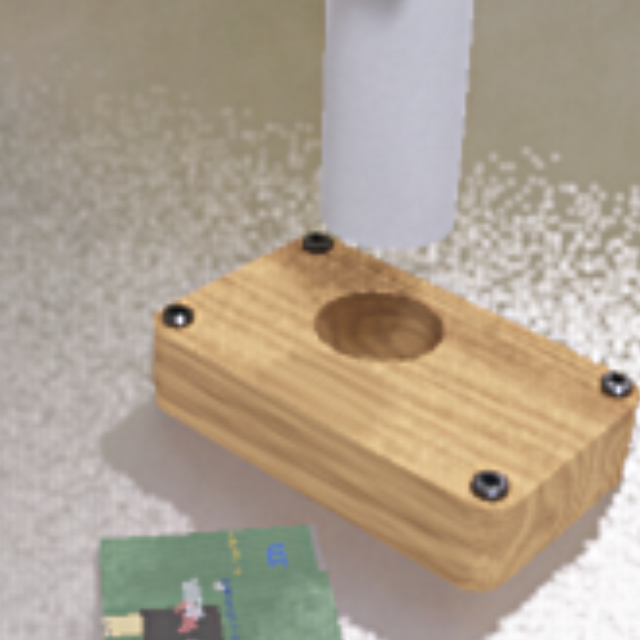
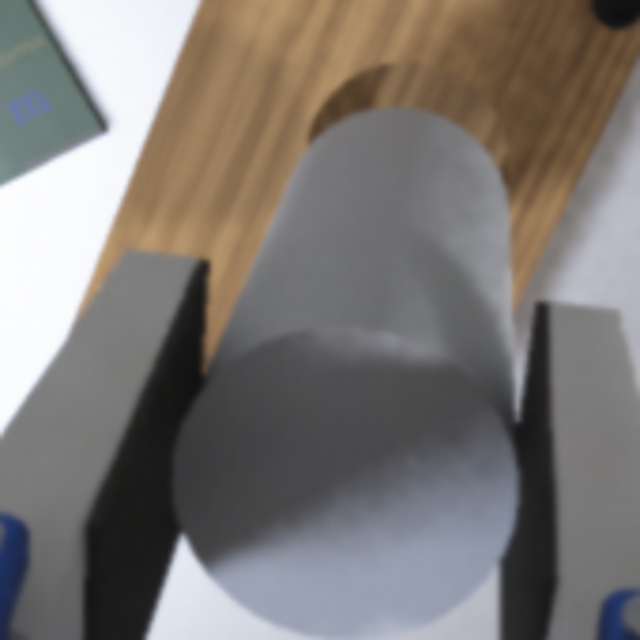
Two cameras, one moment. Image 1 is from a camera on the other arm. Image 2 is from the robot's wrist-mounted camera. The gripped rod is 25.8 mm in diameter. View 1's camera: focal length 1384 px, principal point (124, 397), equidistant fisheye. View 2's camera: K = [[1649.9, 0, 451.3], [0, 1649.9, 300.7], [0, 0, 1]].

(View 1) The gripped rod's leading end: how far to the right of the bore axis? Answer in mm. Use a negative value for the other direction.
0.0
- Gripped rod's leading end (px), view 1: (386, 216)
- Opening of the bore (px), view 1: (378, 326)
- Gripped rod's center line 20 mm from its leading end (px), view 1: (393, 120)
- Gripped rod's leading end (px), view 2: (396, 217)
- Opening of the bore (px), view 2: (407, 162)
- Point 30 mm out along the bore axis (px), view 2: (394, 230)
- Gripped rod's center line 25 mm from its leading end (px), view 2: (383, 288)
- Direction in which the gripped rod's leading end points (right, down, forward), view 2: [0.02, -0.33, 0.94]
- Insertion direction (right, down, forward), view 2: [0.02, -0.33, 0.94]
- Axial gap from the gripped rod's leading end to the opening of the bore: 24.8 mm
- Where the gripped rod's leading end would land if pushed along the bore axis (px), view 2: (407, 162)
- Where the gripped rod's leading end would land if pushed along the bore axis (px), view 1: (378, 326)
